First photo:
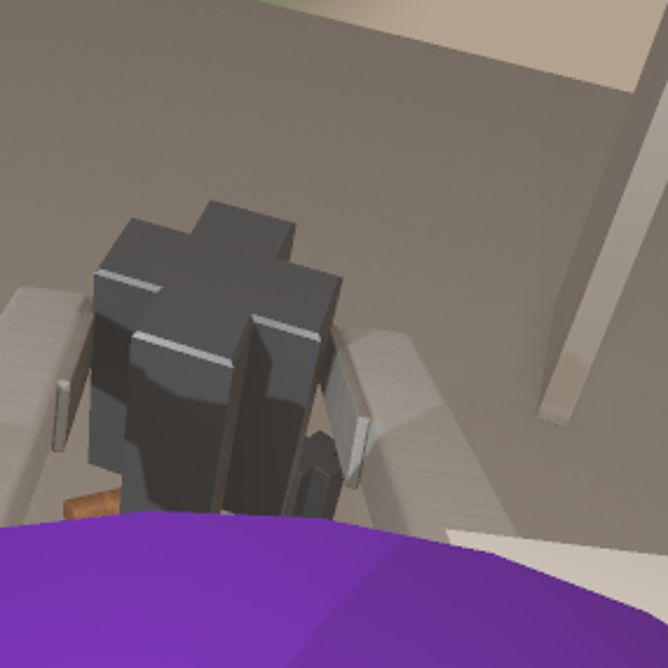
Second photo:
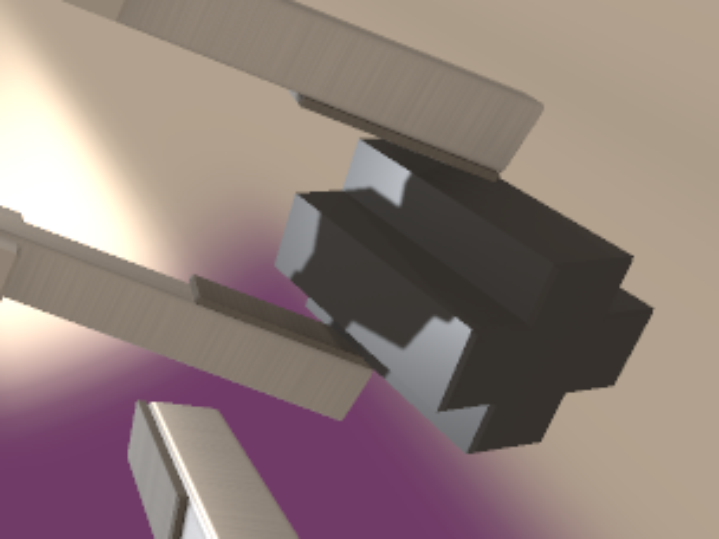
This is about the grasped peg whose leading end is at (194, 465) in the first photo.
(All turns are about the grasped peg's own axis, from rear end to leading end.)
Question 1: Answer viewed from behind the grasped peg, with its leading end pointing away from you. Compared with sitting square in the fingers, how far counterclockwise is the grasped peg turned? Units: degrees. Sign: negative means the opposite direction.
-15
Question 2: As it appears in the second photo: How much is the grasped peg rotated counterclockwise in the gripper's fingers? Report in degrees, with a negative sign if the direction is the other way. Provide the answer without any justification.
15
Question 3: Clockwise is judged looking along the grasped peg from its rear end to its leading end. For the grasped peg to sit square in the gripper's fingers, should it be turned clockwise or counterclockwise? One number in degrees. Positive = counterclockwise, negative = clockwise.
15
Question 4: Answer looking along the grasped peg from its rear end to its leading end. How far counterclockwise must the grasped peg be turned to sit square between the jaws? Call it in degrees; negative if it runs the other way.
15
